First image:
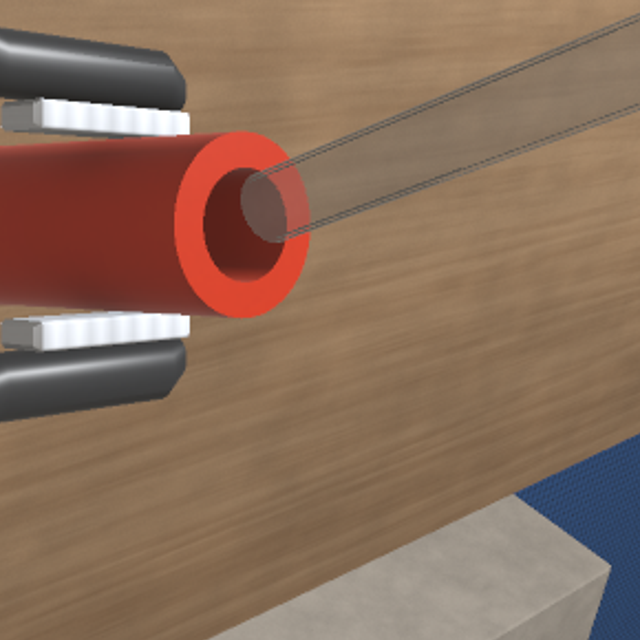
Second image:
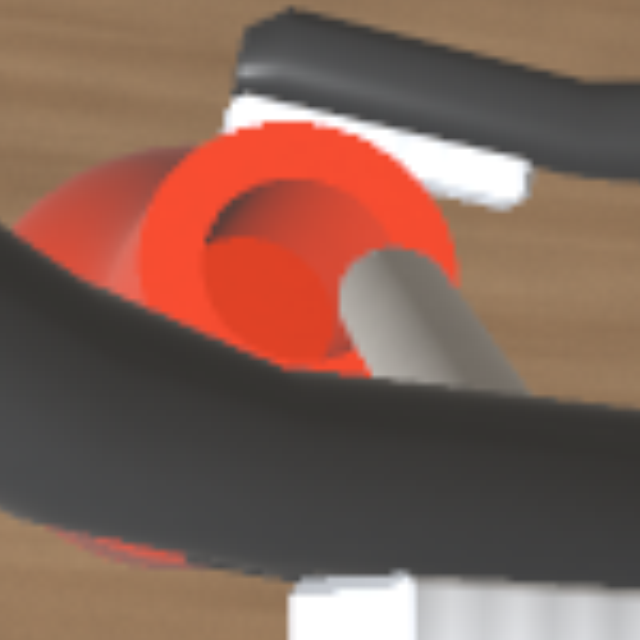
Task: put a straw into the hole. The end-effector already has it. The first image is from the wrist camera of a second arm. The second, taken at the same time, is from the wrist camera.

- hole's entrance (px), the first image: [246, 224]
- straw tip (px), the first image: [268, 207]
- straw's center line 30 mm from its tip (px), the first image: [598, 78]
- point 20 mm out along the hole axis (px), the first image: [444, 224]
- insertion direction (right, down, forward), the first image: [-0.83, 0.00, 0.55]
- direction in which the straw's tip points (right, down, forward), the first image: [-0.79, 0.26, 0.56]
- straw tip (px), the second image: [397, 301]
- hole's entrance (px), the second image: [301, 270]
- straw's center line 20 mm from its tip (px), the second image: [445, 379]
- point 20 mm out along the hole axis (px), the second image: [346, 230]
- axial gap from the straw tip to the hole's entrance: 7 mm
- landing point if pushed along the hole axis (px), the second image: [380, 312]
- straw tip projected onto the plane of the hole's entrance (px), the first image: [208, 208]
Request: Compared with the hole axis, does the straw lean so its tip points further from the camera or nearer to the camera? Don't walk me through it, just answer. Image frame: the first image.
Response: further
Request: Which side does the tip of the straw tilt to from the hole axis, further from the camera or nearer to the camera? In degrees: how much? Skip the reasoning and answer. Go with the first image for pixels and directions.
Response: further, 2°
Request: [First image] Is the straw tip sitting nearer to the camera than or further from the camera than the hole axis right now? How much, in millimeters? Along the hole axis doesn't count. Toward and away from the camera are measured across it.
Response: nearer, 4 mm
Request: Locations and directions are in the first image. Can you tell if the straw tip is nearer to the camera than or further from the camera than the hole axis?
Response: nearer
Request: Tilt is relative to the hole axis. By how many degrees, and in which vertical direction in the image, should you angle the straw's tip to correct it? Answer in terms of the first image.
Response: 15° up
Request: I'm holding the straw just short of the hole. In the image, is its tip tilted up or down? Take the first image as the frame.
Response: Down
